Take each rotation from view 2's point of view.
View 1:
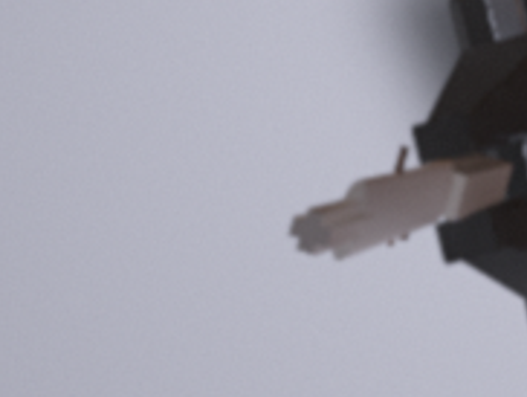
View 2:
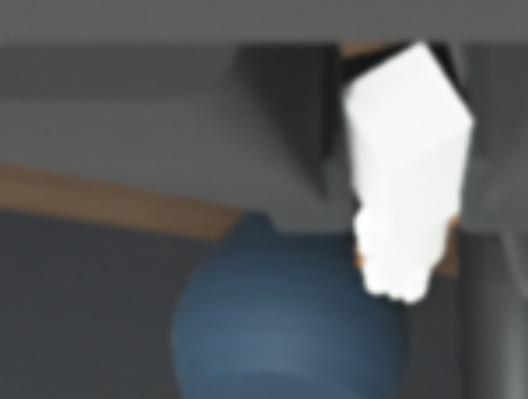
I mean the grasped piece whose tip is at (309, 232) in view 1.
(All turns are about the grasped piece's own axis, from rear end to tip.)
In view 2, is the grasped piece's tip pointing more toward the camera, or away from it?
Away

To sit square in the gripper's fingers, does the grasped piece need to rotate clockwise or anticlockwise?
Clockwise

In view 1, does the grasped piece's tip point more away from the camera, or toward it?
Toward
